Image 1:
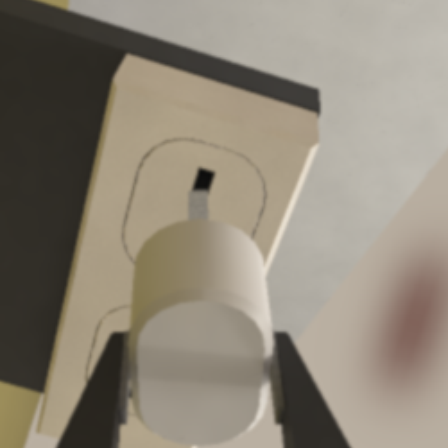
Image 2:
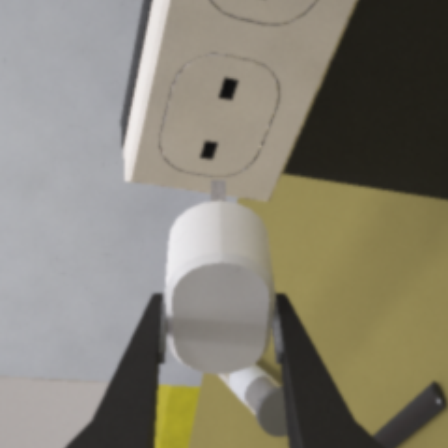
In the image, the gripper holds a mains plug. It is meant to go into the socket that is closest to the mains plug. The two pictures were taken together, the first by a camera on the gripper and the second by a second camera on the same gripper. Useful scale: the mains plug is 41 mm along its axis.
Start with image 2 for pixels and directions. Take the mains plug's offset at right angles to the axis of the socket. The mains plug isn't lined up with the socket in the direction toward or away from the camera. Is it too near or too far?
Too far

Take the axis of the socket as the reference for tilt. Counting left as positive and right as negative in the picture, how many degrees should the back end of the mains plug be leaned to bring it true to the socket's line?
-5°

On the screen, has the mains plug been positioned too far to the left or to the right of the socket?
It has been positioned too far to the left.

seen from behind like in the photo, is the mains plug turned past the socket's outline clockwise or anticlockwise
anticlockwise

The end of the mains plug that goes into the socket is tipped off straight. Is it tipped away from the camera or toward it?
away

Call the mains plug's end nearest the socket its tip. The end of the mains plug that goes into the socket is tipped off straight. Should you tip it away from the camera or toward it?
toward
